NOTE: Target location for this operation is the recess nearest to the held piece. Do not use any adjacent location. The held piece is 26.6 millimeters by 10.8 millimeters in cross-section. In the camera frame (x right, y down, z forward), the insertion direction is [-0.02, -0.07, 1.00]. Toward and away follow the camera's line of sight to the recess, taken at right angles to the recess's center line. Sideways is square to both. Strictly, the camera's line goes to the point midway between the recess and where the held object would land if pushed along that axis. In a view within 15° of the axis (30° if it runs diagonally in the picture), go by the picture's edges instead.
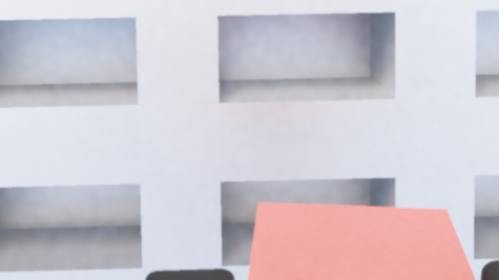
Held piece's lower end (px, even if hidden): (350, 238)
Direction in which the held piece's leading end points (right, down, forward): [0.12, -0.16, 0.98]
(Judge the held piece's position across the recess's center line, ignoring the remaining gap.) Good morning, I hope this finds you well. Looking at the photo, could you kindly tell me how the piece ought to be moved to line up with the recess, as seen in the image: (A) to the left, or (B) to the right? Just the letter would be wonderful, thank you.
A
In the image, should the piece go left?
Yes
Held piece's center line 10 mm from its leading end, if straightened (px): (366, 270)
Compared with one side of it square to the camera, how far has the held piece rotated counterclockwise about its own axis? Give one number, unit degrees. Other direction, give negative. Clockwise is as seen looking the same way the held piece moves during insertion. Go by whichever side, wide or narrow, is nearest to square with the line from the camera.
-7
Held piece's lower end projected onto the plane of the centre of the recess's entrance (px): (321, 178)
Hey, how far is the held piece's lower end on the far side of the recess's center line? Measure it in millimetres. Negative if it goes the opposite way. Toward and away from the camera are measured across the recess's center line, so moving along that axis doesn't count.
-6
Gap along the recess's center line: 25 mm
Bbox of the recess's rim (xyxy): [220, 177, 395, 266]
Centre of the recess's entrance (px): (308, 221)
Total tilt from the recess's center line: 10 degrees
